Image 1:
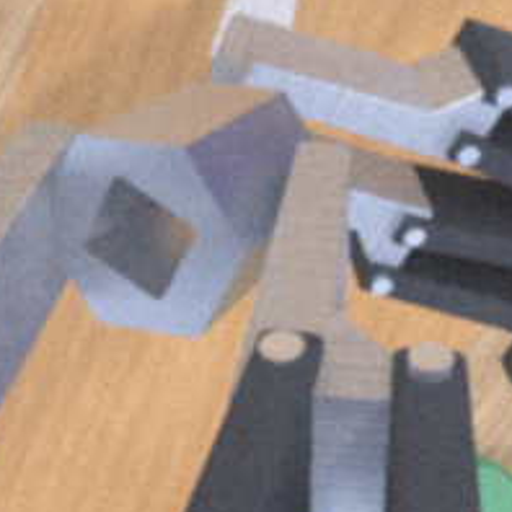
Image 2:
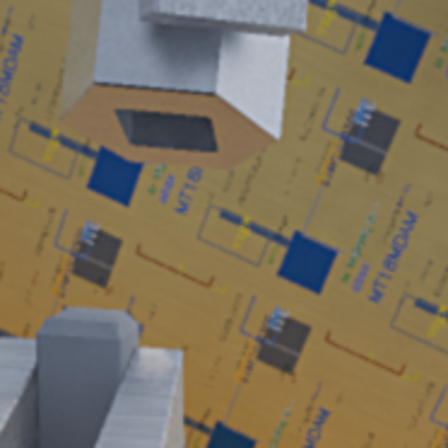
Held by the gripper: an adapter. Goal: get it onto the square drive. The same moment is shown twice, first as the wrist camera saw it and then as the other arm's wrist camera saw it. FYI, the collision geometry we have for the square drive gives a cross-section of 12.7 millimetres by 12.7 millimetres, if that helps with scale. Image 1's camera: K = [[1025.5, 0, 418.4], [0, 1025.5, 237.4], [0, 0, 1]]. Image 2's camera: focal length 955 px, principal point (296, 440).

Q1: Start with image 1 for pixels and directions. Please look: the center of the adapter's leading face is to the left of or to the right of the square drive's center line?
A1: right
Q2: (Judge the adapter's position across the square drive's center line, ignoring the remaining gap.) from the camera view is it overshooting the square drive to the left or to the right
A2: to the right
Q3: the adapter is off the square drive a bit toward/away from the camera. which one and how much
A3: toward, 10.8 mm
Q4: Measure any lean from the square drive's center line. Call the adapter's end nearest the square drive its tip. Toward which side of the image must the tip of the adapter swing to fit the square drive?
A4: Left
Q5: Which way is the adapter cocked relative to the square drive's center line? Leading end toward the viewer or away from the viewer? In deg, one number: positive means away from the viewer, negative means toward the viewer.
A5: 6.5
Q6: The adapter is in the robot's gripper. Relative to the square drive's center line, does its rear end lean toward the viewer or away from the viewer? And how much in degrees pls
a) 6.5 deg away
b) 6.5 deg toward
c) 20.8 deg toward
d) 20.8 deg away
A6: b
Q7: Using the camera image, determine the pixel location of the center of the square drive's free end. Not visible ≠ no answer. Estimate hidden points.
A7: (228, 140)
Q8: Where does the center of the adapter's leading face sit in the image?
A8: (243, 168)
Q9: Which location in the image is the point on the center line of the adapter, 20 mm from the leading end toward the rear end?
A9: (180, 210)
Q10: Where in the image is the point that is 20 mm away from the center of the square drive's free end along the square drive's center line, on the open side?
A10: (215, 197)
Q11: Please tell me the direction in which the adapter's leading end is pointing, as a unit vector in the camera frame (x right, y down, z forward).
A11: [0.29, -0.36, 0.89]
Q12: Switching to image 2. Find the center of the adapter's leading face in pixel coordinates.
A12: (168, 131)
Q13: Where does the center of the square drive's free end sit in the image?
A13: (89, 314)
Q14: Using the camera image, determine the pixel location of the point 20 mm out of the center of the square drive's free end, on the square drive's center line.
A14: (89, 174)
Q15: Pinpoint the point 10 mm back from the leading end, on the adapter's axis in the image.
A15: (175, 62)
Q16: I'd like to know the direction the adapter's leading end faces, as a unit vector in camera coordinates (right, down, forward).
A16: [-0.09, 0.99, -0.07]
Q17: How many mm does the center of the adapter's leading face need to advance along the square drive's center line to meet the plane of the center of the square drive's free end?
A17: 26.6 mm
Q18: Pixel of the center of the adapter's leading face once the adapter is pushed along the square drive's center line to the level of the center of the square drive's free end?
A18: (163, 321)
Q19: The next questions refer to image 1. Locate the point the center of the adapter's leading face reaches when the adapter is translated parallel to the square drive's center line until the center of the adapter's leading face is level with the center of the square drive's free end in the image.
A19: (258, 93)
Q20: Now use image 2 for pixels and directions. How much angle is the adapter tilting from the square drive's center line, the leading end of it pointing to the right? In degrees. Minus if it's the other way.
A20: -5.3
